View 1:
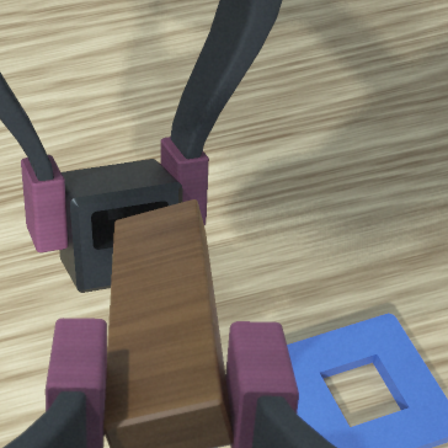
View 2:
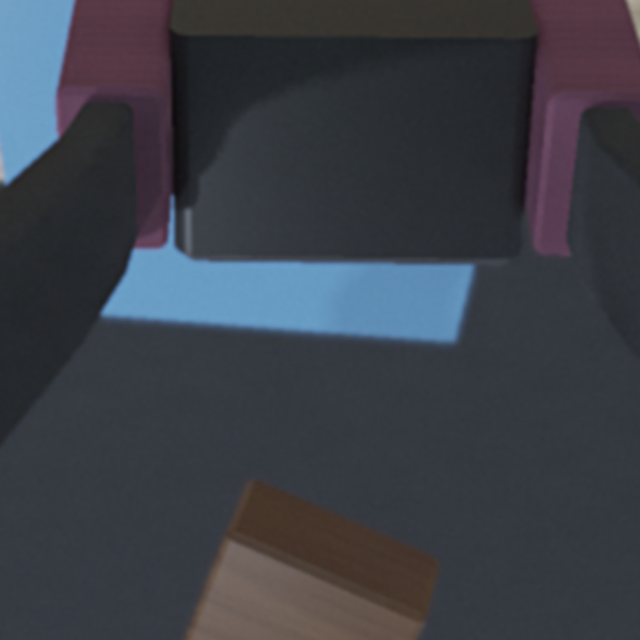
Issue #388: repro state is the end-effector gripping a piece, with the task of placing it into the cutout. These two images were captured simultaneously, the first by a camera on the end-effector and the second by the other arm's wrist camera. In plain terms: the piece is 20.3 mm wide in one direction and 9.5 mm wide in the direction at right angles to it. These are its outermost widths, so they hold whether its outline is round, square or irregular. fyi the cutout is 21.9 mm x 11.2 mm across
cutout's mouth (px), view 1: x=130, y=225
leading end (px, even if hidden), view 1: x=160, y=226
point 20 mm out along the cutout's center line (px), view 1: x=152, y=253
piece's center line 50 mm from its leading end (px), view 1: x=164, y=333
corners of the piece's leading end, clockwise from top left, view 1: x=117, y=221, x=194, y=200, x=202, y=231, x=127, y=251
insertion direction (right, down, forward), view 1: [-0.24, -0.46, 0.86]
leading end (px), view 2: x=336, y=543
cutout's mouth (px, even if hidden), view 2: x=347, y=219
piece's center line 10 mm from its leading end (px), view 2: x=304, y=618
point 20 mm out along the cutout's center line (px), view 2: x=342, y=393
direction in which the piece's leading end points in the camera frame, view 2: [0.29, -0.86, -0.42]
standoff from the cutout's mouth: 29.4 mm
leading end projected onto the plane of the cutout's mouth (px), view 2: x=343, y=282
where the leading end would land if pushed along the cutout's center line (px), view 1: x=126, y=187
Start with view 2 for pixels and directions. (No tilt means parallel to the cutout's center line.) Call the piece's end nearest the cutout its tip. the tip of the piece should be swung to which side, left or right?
left
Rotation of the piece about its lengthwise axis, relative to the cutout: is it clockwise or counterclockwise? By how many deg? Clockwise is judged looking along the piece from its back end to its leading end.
counterclockwise, 13.8°
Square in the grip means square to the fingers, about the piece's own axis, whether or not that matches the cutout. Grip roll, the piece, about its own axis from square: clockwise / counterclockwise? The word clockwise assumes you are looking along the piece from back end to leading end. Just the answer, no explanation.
counterclockwise
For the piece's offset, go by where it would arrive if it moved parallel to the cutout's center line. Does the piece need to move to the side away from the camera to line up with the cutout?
Yes
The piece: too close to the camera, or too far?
Too close
